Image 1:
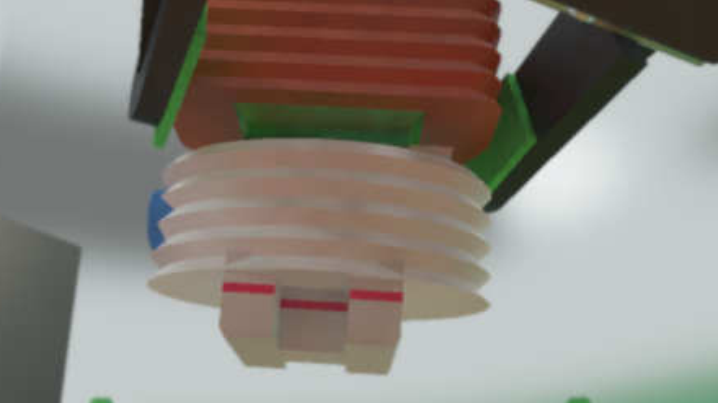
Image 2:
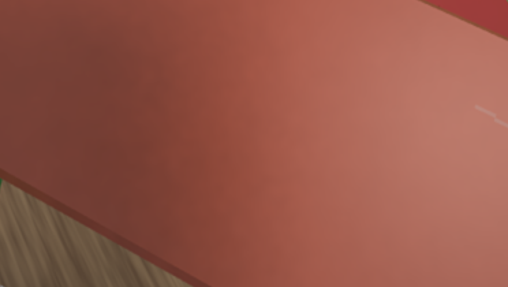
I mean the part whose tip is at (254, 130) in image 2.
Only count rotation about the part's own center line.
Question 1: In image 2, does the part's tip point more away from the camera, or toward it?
away

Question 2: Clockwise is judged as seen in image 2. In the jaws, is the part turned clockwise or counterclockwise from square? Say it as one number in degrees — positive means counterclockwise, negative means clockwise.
-26
